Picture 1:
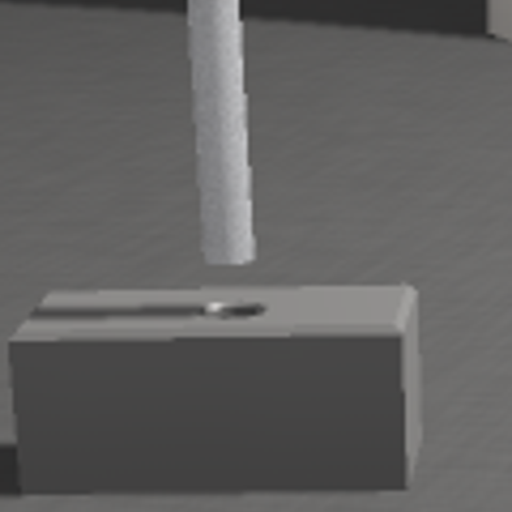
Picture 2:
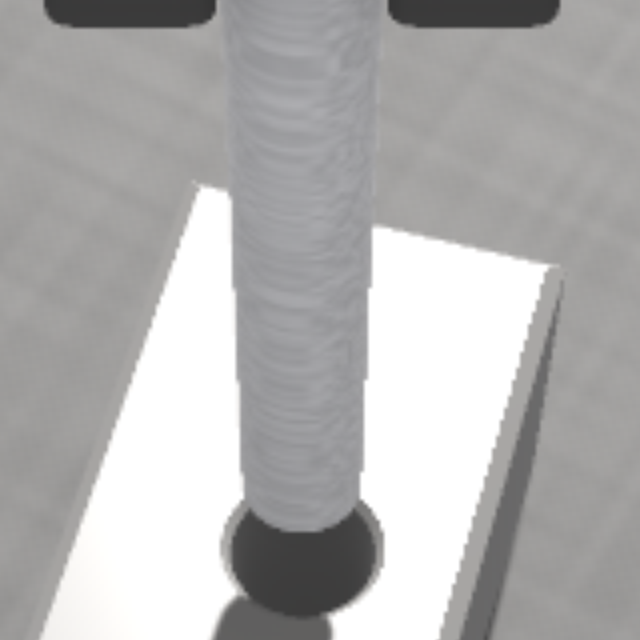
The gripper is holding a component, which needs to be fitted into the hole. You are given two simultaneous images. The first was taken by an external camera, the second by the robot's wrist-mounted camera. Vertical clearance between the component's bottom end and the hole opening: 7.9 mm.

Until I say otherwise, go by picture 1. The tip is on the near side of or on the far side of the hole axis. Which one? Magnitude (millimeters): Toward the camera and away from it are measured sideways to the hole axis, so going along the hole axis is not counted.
0 mm
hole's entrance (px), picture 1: [232, 310]
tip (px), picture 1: [229, 259]
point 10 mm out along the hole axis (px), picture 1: [228, 246]
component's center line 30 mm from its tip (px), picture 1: [216, 62]
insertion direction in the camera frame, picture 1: [0.05, 0.93, 0.37]
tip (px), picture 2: [301, 480]
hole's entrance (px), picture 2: [302, 547]
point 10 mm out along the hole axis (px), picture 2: [303, 460]
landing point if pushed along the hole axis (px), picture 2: [301, 547]
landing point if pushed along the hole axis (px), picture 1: [232, 310]
